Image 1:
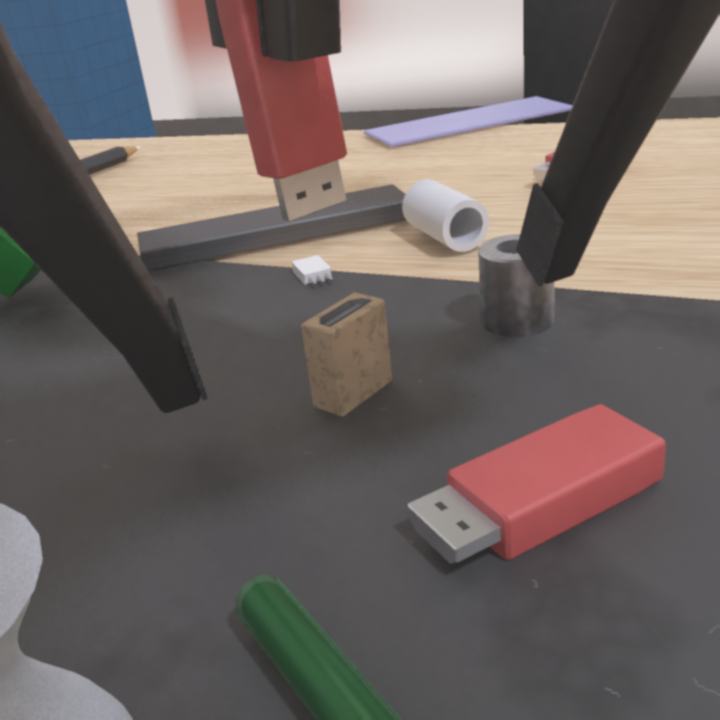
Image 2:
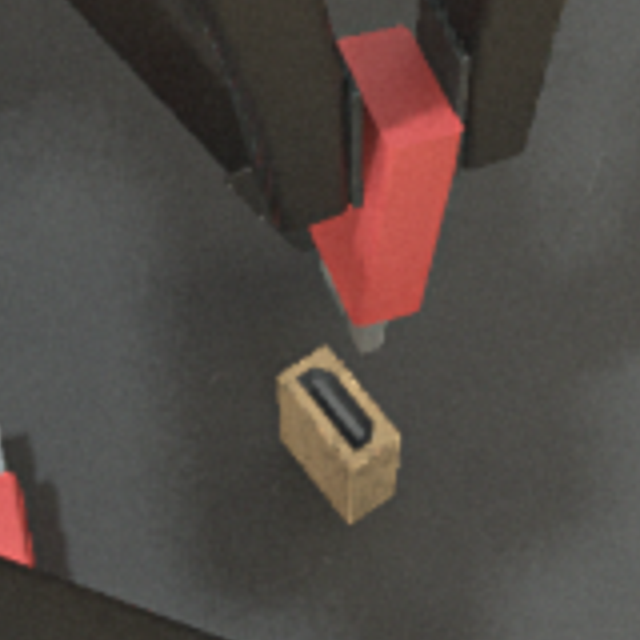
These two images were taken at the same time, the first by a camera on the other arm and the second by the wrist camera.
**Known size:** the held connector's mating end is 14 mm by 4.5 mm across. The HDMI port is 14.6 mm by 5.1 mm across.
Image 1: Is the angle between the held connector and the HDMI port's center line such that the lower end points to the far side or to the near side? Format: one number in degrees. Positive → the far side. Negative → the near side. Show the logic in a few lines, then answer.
Lower end at (312, 210)
20 mm back along its center line: (290, 110)
If it were straight, that would be at (299, 110)
The difference has a component of 1.3 px to the far side
At about 1.02 px/mm, that's 1.3 / 1.02 = 1.3 mm
Its top leans asin(1.3 / 20) = 4° that way, so its lower end points to the near side
Final answer: -4
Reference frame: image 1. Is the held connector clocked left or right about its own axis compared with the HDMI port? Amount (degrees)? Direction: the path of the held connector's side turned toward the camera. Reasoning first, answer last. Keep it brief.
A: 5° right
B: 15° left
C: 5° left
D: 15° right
Across its lower end, its midline runs from (283, 220) to (340, 200)
Matched to the HDMI port, that would run from (289, 221) to (334, 199)
So it's rolled about 15° left
Final answer: B
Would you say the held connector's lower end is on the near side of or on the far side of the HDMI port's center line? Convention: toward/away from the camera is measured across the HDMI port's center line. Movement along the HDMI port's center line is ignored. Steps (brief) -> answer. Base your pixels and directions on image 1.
Image 1: lower end at (312, 210), HDMI port at (343, 311)
Image 2: lower end at (355, 307), HDMI port at (338, 405)
Let g be the gap along the axis, d the offset away from image 1's camera, and s the offset to the right in image 1
s ≈ -3.6 mm
In image 1 it looks 21.1 mm out along the axis: 0.91 g + 0.42 d = 21.1
In image 2 it looks 1.8 mm across the axis (right is positive): 0.99 d - 0.14 s = 1.8
Solving: g = 22.6 mm, d = 1.3 mm
Final answer: Far side
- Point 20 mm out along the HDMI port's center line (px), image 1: (332, 222)
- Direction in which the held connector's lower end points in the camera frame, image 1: [0.19, 0.89, 0.42]
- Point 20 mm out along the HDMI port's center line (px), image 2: (341, 339)
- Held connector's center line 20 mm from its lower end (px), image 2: (373, 217)
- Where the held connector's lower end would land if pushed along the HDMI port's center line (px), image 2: (351, 384)
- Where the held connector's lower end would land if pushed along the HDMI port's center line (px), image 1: (326, 310)
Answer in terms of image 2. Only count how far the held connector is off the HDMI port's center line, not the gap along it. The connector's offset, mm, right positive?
1.7 mm
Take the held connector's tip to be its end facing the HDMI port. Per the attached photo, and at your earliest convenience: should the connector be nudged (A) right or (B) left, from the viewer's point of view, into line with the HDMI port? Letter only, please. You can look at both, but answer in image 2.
B
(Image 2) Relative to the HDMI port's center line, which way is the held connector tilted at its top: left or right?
Right
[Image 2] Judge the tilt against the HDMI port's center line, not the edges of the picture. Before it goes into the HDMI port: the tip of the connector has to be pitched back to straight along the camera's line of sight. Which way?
Away from the lens
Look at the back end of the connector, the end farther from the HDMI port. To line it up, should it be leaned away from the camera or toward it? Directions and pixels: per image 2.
Toward it
